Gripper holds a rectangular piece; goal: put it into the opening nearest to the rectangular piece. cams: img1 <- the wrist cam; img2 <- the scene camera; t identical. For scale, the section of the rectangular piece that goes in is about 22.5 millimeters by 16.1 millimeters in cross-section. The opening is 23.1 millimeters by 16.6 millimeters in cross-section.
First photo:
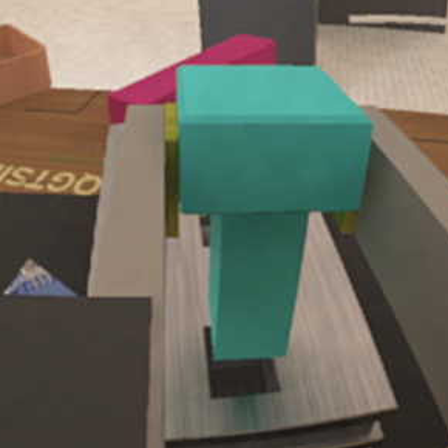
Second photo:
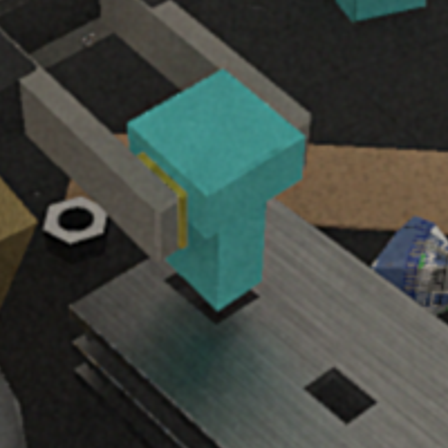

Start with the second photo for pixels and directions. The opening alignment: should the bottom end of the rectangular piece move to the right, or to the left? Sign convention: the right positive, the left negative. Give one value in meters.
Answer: -0.0007

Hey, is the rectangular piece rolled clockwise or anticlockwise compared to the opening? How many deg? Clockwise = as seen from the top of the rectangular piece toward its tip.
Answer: clockwise, 1°

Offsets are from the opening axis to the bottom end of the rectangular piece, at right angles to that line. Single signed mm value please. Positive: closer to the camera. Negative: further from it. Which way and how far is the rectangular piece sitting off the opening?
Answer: 2.8

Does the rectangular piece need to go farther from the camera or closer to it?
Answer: Farther from the camera, by 2.8 mm.

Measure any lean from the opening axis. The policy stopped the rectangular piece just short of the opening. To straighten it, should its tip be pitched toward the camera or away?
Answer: Its tip should be pitched toward the camera.

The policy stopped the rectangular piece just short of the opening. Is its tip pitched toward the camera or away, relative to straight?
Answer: Its tip is pitched away from the camera.

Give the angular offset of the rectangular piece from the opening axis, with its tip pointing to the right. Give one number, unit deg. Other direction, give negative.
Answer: -1
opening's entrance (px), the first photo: (240, 357)
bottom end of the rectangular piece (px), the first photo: (244, 324)
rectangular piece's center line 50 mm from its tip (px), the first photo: (261, 126)
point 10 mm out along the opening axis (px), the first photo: (240, 332)
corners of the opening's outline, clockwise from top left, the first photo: (202, 326), (265, 320), (281, 391), (210, 399)
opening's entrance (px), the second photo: (211, 288)
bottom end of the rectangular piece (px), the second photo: (213, 270)
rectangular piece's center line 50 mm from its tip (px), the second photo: (215, 148)
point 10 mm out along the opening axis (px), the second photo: (211, 263)
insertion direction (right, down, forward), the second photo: [0.03, 0.78, 0.62]
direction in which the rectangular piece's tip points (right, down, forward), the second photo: [0.02, 0.70, 0.71]
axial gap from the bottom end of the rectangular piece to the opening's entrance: 0.0099 m
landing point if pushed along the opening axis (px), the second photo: (213, 295)
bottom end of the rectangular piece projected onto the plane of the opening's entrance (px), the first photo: (243, 349)

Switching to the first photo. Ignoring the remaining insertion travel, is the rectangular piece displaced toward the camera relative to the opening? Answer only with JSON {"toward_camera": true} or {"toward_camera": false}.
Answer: {"toward_camera": false}

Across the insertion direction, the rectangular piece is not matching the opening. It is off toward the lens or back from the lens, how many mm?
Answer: Back from the lens, 2.7 mm.
